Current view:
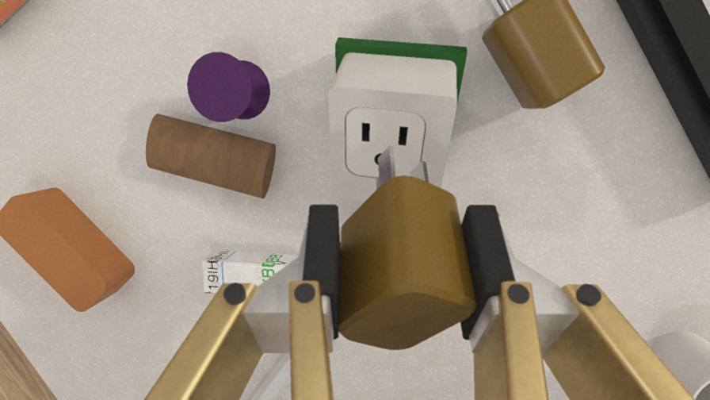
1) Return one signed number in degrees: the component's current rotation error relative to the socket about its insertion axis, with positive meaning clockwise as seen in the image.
31

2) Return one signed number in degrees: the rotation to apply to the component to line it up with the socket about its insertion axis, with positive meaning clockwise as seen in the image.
-31

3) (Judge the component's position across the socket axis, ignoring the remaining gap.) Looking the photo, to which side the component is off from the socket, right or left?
Right

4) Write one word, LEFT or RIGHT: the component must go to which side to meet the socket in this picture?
LEFT

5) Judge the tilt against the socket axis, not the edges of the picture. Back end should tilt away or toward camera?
toward

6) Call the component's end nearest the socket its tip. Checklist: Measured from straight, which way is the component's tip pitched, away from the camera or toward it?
The tip is pitched 6° toward the camera.

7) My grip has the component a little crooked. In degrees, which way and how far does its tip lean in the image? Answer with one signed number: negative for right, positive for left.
10°

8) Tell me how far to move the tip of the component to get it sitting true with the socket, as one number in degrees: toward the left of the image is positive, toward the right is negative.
-10°
